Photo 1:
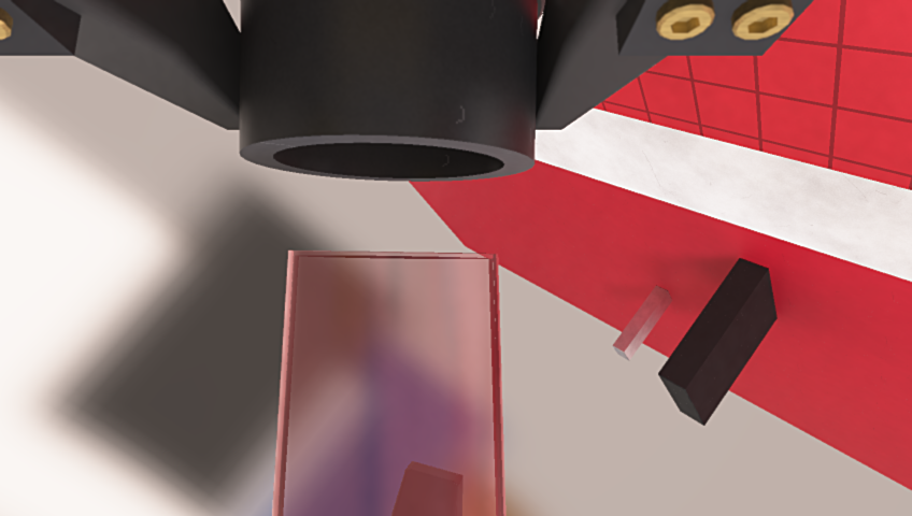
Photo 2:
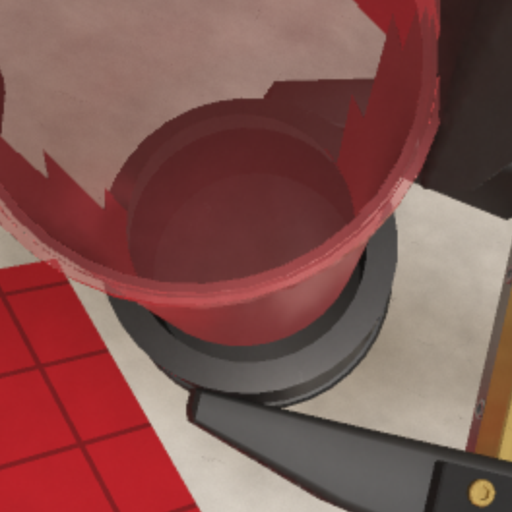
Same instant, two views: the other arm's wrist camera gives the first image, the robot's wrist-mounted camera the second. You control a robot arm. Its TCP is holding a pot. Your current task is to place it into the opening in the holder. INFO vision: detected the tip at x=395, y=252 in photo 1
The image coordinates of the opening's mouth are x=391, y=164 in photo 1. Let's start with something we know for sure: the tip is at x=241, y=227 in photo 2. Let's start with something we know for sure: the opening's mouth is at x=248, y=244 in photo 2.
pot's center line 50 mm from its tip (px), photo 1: x=391, y=494
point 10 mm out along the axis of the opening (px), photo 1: x=390, y=213
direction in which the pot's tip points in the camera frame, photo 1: [0.02, -1.00, -0.01]
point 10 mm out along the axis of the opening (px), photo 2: x=244, y=232
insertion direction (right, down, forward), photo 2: [0.00, 0.06, 1.00]
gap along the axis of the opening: 18.0 mm
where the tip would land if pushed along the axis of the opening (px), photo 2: x=247, y=249
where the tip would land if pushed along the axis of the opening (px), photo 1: x=396, y=164
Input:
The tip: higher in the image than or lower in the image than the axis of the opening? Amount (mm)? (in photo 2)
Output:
lower, 1.1 mm
